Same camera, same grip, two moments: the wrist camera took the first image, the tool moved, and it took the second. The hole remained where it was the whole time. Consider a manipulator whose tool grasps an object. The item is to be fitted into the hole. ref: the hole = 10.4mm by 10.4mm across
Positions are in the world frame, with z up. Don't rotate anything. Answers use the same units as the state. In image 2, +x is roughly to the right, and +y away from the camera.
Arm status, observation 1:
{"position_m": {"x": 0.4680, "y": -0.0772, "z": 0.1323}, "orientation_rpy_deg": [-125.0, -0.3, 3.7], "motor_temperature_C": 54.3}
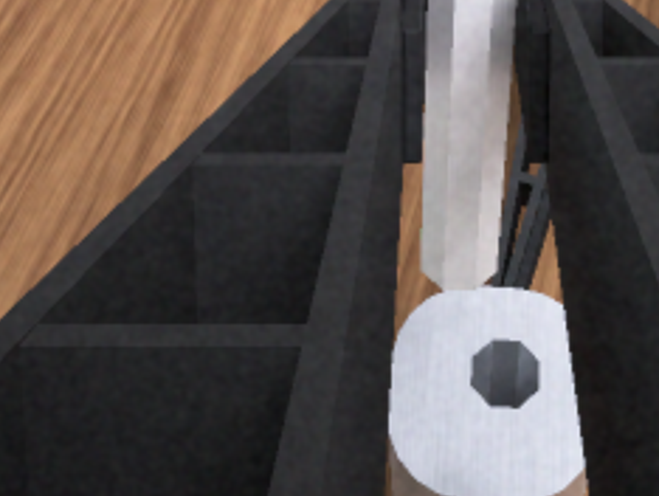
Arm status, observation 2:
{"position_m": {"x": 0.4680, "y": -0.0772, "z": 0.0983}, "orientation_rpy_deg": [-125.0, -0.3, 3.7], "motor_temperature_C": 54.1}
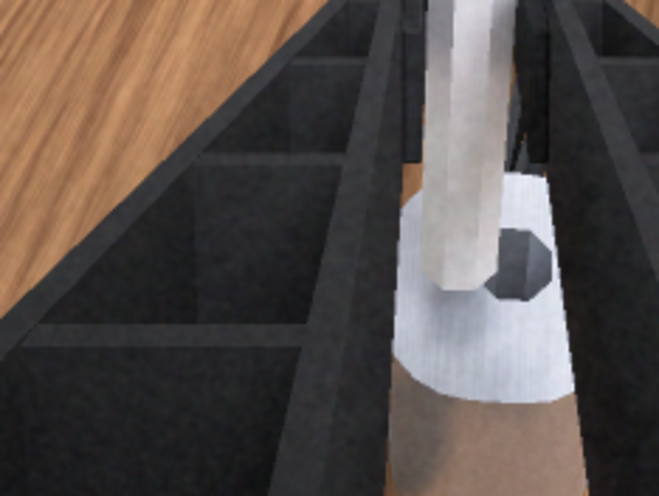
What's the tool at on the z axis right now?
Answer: 0.0983 m
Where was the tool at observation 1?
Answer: {"x": 0.4680, "y": -0.0772, "z": 0.1323}
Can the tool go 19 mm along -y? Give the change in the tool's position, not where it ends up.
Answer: {"x": 0.0000, "y": -0.0190, "z": 0.0000}
